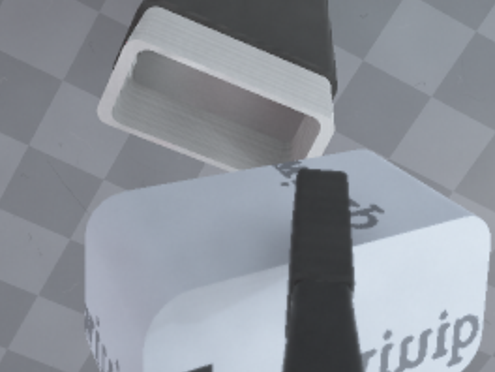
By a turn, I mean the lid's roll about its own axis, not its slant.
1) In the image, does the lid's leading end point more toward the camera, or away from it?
away

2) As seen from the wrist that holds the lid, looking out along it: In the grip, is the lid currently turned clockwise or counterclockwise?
clockwise

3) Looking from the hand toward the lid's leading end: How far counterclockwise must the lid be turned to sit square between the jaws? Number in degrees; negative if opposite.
2.4
